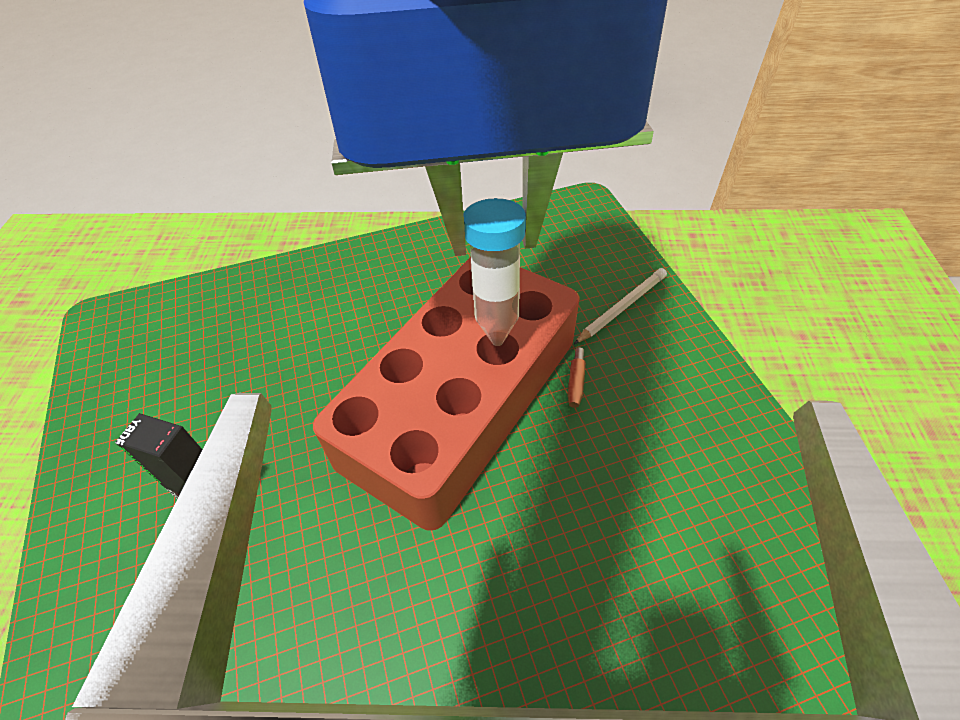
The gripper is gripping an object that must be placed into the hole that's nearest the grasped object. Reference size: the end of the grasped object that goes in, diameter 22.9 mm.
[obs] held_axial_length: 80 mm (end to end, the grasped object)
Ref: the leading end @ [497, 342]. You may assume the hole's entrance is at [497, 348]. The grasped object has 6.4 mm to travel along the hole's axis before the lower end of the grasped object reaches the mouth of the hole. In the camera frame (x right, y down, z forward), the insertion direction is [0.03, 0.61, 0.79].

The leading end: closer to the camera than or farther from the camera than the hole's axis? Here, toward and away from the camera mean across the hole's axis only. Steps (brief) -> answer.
Leading end at [497, 342], hole at [497, 348]
Gap along the axis ≈ 6.4 mm
Pushed straight in, it lands at [497, 349]
Its miss has a component of 1.7 px closer to the camera
Scale that way ≈ 1.41 px/mm
Offset = 1.7 / 1.41 = 1.2 mm
Answer: closer
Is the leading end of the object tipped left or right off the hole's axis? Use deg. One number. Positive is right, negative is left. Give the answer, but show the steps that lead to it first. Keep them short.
Leading end at [497, 342]
50 mm back along its center line: [495, 269]
If it were straight, that would be at [496, 275]
The difference has a component of 1.2 px left
At about 2.1 px/mm, that's 1.2 / 2.1 = 0.6 mm
Its top leans asin(0.6 / 50) = 1° that way, so its leading end points right
Answer: 1
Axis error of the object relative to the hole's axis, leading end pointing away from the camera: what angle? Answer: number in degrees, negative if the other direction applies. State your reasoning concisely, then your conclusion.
If it were straight, the object would be seen about 40° from end-on
It's seen about 45° from end-on
Its top leans 45 - 40 = 5° farther from the camera, so its leading end points closer to the camera
Answer: -5
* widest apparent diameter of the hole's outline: 43 px
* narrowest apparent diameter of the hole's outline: 33 px
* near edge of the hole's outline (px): [497, 365]
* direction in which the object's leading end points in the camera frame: [0.04, 0.68, 0.73]
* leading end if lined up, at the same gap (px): [497, 340]
